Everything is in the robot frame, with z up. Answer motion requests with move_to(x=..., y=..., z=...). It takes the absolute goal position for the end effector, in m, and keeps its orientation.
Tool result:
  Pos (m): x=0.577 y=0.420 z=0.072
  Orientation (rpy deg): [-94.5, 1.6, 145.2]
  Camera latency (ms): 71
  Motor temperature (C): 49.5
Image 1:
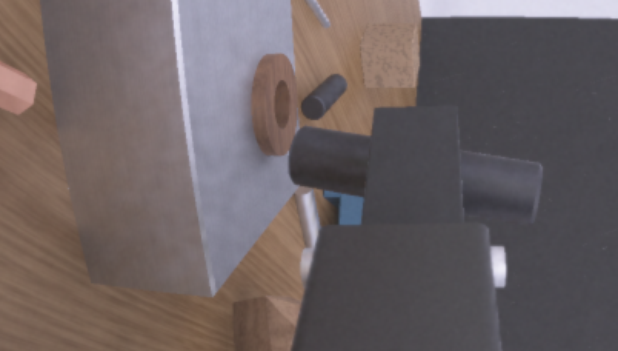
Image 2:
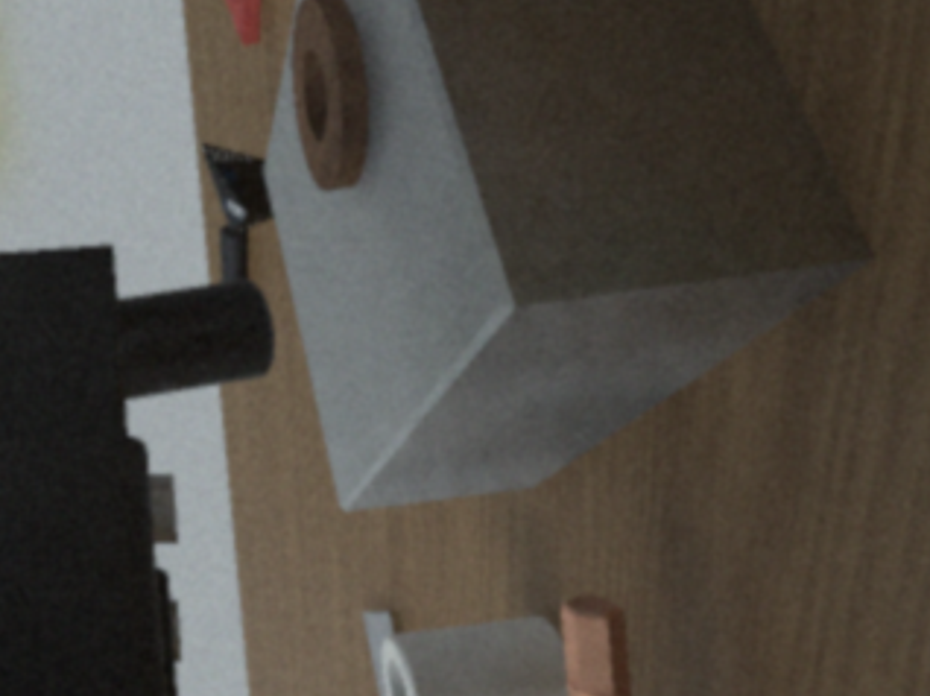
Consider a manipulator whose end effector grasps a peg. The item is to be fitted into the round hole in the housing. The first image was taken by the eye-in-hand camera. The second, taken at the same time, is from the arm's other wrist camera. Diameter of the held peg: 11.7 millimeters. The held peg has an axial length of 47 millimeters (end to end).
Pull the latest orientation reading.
[-94.5, 1.6, 145.2]
